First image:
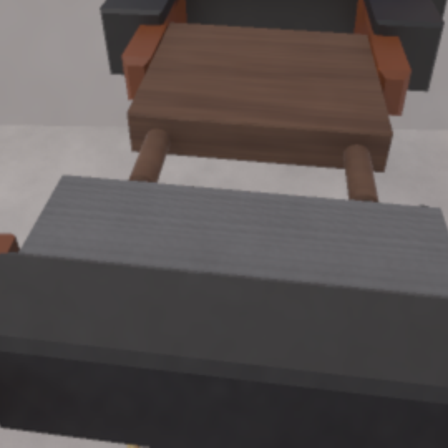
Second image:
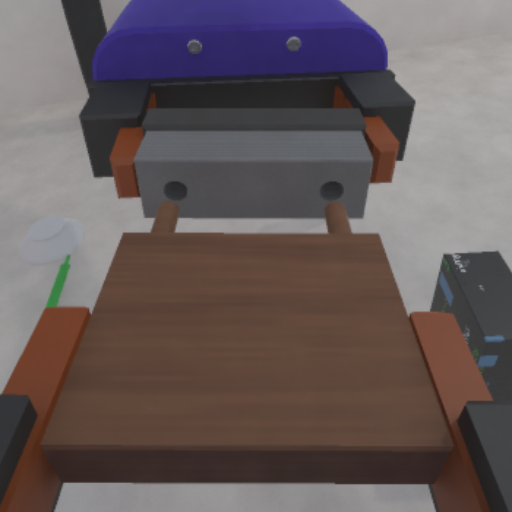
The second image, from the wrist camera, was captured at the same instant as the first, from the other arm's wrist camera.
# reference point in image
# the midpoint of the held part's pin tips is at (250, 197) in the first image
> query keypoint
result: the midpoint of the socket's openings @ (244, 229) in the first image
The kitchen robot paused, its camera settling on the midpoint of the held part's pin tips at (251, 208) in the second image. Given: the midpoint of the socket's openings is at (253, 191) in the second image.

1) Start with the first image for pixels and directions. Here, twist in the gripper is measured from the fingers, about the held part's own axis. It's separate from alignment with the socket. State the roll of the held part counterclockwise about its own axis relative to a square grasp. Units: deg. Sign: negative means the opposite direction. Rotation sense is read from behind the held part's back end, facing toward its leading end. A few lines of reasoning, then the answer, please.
Across its leading end, its midline runs from (127, 186) to (379, 209)
Square in the fingers, that would run from (127, 188) to (379, 207)
So it's rolled about 1° counterclockwise
Answer: 1

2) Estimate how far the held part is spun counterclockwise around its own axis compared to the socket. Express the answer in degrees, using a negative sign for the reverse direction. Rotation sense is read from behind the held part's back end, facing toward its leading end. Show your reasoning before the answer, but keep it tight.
Across its leading end, its midline runs from (127, 186) to (379, 209)
Matched to the socket, that would run from (127, 186) to (379, 209)
So it's rolled about 0°
Answer: 0

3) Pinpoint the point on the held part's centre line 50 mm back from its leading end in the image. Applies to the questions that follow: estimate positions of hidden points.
(265, 53)

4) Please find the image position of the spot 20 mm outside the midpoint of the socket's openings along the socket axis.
(253, 147)

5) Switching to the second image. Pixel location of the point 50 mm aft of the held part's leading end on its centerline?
(247, 428)

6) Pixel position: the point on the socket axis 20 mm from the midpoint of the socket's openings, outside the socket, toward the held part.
(252, 246)

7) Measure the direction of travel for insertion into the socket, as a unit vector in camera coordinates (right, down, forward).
[0.00, -0.53, 0.85]

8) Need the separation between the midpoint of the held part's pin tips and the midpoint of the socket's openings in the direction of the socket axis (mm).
7.0 mm

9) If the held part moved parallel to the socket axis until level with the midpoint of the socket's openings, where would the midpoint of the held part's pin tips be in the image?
(252, 191)

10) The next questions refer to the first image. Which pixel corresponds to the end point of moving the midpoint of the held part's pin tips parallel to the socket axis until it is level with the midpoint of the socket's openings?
(247, 230)

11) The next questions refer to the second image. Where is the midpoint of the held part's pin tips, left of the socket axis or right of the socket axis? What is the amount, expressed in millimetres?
Left, 0.4 mm

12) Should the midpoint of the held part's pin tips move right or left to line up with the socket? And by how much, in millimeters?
Right, 0.4 mm
